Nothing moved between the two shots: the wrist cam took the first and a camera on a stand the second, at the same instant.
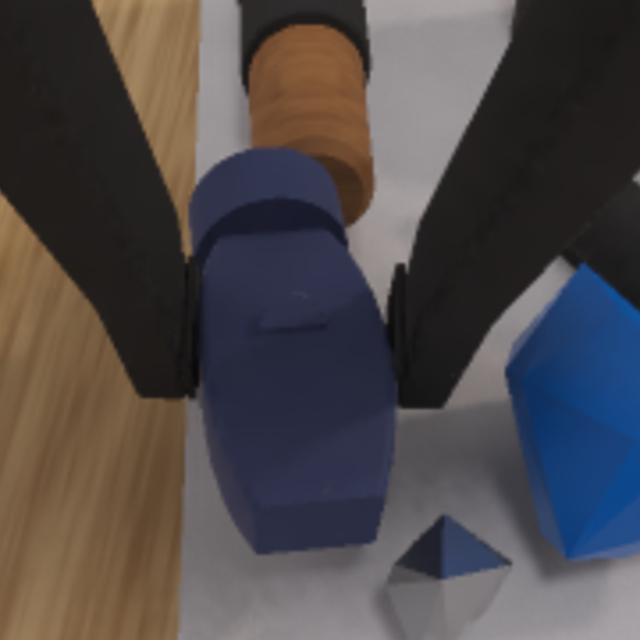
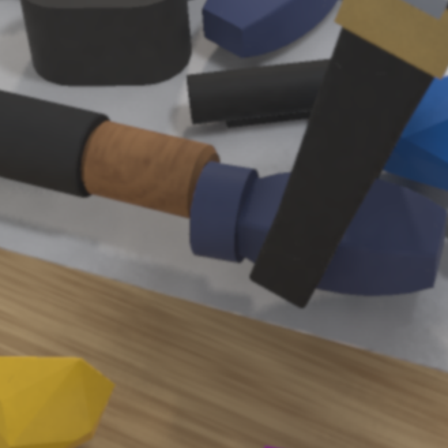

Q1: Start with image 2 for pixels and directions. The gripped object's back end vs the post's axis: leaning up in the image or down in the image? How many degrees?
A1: 4° up
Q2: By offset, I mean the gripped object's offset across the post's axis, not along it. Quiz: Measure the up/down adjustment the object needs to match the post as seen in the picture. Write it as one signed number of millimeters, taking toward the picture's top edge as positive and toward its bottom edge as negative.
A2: +7 mm
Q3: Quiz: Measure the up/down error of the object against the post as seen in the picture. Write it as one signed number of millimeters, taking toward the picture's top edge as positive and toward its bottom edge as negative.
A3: -7 mm
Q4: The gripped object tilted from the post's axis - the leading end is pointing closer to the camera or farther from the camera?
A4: Closer
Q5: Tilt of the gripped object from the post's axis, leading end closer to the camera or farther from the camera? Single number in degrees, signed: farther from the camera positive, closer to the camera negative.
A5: -4
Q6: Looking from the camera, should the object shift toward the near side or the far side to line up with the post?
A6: Far side
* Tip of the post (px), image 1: (313, 197)
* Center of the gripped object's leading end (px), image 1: (263, 210)
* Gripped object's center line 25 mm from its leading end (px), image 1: (280, 313)
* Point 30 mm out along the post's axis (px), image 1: (320, 322)
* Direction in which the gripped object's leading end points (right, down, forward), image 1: [-0.11, -0.86, 0.50]
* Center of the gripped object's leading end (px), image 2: (203, 208)
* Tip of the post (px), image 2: (208, 183)
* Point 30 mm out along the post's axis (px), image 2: (307, 207)
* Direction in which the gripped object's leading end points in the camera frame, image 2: [-0.97, -0.16, 0.19]
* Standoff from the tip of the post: 2 mm
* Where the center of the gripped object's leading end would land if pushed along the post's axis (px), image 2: (196, 206)
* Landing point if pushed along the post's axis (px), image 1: (262, 202)
